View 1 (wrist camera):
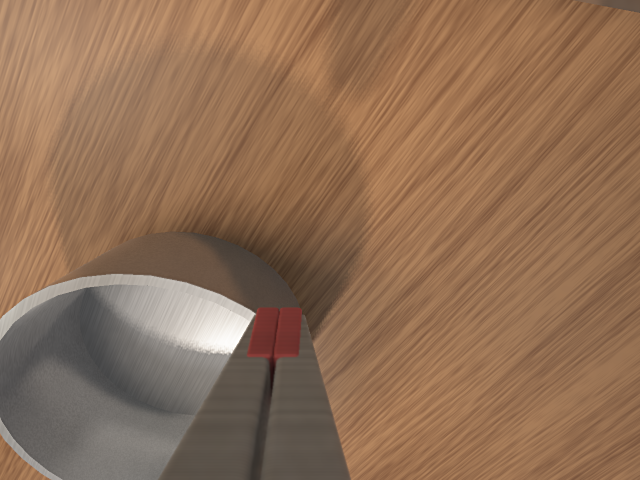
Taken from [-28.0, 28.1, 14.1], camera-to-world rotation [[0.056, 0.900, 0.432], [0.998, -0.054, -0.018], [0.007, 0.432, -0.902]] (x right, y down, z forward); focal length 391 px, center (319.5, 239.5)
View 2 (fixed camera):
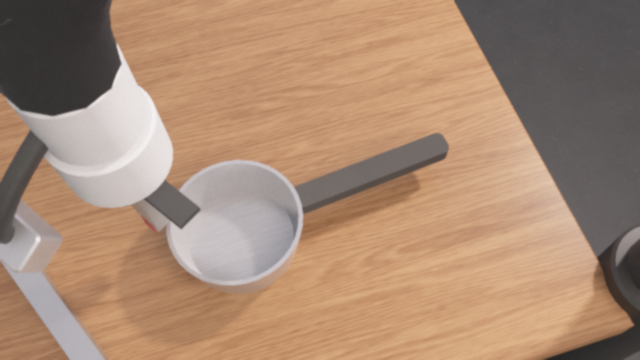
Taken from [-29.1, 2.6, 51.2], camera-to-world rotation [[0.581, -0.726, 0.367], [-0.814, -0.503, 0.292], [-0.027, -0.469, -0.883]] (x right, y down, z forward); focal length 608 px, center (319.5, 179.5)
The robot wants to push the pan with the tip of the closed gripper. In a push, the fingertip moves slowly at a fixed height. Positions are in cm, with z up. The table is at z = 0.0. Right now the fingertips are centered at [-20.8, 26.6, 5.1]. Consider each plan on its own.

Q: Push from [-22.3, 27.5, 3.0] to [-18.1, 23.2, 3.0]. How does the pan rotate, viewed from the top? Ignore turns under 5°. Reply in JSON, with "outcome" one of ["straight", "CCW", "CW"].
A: {"outcome": "straight"}

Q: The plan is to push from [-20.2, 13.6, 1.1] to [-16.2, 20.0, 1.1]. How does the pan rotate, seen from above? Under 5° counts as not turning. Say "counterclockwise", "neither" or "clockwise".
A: neither

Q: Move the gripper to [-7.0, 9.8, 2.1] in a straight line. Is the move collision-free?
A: No.

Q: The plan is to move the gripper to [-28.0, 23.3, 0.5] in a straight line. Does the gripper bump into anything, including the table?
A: Yes

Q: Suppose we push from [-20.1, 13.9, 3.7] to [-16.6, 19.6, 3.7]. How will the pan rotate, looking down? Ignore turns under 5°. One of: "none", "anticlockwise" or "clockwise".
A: none

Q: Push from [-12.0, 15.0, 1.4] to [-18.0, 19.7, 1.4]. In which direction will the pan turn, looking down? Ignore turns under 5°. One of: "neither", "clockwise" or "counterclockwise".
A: clockwise

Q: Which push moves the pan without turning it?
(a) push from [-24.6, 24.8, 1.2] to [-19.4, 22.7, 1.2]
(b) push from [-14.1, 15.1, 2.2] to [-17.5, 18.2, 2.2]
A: (a)

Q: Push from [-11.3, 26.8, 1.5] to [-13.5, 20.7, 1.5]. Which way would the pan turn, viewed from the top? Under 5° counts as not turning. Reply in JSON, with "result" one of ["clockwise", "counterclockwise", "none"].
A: {"result": "clockwise"}

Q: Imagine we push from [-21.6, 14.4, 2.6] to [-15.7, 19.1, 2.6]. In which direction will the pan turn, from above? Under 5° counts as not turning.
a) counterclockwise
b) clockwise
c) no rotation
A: a

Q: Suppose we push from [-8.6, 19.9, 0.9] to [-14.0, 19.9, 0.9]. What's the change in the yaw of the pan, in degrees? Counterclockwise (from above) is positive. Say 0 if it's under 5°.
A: -7

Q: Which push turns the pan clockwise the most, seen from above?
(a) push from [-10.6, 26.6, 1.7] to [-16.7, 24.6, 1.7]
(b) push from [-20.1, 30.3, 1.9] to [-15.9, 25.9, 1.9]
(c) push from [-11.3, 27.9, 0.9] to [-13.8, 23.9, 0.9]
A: (b)
